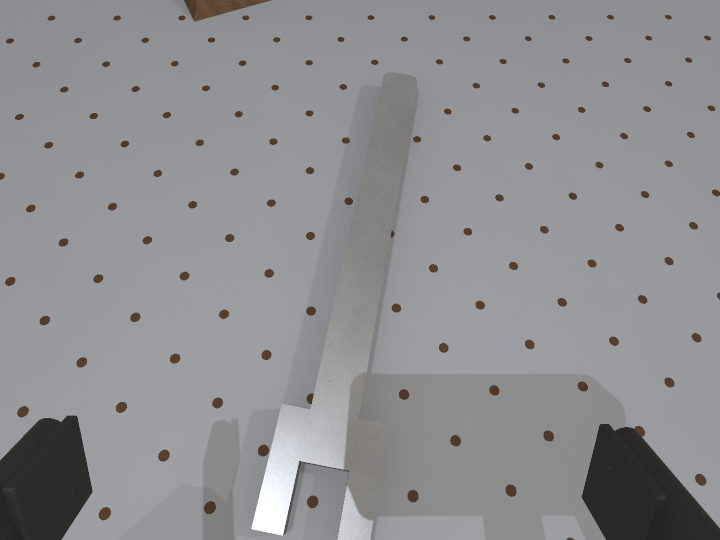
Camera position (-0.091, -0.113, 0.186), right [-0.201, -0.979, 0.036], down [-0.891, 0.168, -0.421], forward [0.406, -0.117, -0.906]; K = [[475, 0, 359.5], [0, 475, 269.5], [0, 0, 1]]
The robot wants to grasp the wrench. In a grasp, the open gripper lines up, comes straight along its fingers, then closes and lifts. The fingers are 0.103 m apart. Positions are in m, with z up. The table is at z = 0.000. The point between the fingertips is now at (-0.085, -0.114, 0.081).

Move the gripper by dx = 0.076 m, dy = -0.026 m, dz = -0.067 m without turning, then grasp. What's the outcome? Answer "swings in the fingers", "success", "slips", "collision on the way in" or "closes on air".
success

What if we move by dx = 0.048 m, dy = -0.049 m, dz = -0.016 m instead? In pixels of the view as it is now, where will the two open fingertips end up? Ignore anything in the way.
(299, 243) and (653, 253)

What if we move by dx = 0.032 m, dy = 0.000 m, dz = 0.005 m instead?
(81, 299) and (542, 310)
